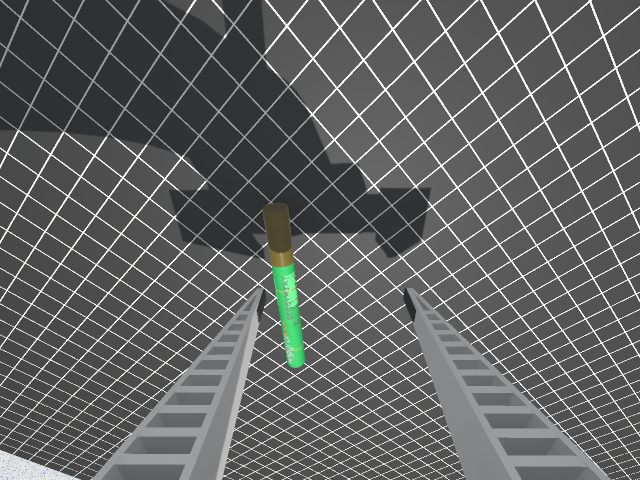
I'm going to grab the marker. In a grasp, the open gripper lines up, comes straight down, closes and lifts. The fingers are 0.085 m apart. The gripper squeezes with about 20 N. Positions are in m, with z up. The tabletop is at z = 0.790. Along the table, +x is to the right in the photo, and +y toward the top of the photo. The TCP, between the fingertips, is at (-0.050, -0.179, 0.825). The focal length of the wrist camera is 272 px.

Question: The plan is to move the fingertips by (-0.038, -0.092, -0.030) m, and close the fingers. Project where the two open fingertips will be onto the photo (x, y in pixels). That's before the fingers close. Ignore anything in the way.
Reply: (238, 356) and (336, 356)

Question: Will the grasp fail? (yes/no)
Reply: no

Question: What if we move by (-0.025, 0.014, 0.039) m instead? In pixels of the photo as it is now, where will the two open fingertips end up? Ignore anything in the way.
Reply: (193, 322) and (376, 322)

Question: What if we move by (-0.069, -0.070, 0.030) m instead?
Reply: (159, 410) and (292, 410)
